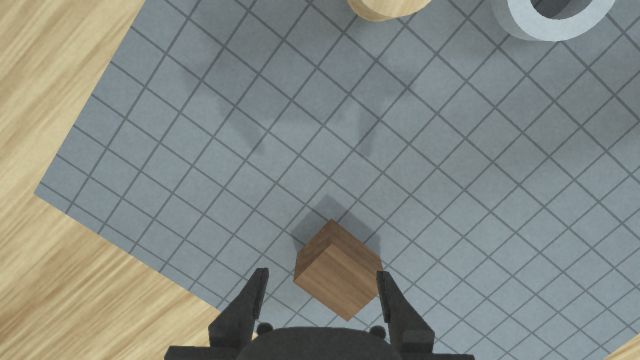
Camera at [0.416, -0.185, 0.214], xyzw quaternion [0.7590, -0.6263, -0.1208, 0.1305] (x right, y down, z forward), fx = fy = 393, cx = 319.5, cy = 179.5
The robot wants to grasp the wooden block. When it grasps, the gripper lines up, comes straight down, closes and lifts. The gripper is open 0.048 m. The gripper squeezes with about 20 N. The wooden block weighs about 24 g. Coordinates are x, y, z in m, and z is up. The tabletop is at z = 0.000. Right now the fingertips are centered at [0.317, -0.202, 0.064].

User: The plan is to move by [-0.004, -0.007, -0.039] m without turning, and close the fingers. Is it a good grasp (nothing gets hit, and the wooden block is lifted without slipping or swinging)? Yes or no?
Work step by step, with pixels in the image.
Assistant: Open fingertips: [290, 240] and [378, 242]
Their height above the table: 0.026 m
Way in: clear.
The fingers overlap it by 0.005 m from their tips.
They only catch its edge, so the first finger pushes it aside.
Answer: No

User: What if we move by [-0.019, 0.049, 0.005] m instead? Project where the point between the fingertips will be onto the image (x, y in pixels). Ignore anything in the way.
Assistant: [206, 297]

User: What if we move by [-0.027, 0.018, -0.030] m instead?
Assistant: [281, 278]

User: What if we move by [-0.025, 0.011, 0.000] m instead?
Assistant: [289, 313]
